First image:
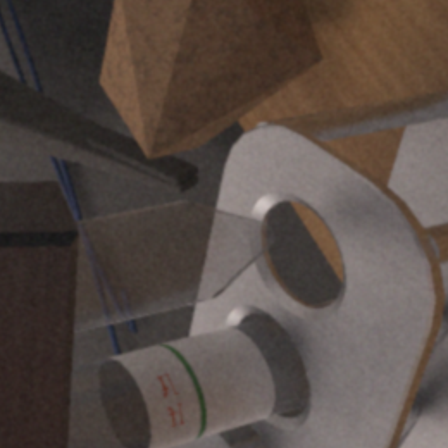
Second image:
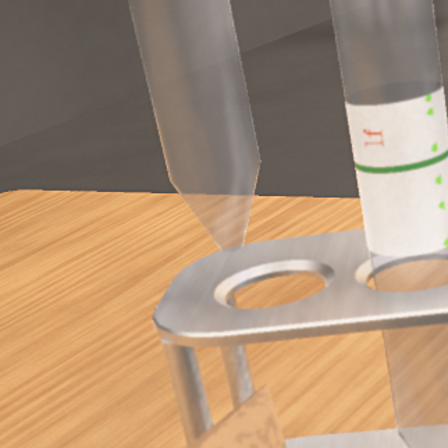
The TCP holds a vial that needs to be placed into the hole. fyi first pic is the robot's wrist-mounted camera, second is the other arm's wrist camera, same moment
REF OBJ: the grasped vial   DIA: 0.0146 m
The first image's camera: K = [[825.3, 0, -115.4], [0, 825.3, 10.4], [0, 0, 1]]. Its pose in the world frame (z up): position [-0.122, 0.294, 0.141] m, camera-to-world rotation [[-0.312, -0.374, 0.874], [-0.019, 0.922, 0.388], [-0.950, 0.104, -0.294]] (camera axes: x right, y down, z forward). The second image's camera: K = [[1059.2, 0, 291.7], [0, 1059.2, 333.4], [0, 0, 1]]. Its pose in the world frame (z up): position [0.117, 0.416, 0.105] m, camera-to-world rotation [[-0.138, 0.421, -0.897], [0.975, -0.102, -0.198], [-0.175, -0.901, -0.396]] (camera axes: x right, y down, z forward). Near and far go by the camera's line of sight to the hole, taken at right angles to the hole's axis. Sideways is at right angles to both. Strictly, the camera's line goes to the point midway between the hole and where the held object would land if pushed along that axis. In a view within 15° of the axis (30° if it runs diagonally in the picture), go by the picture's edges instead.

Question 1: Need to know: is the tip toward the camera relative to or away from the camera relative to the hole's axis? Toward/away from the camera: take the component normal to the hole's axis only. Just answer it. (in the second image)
Away
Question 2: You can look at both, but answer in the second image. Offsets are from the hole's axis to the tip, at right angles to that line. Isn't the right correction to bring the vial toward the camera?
Yes
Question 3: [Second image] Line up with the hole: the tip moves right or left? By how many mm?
Right, 5.6 mm
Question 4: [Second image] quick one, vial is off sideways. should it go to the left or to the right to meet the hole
to the right
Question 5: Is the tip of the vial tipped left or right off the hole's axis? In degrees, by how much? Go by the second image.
0 degrees
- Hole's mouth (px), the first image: (293, 255)
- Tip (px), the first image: (265, 233)
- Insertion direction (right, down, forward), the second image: [0.17, 0.90, 0.40]
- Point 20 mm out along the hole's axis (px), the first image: (188, 280)
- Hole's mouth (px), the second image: (274, 283)
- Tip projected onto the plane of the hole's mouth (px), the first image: (301, 225)
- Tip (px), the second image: (232, 248)
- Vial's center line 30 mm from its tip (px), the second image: (192, 62)
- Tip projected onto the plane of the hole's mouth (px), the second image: (240, 287)
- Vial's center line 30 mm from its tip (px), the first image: (96, 271)
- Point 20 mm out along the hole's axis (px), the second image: (250, 165)
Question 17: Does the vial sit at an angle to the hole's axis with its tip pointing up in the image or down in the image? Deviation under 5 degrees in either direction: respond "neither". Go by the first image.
neither
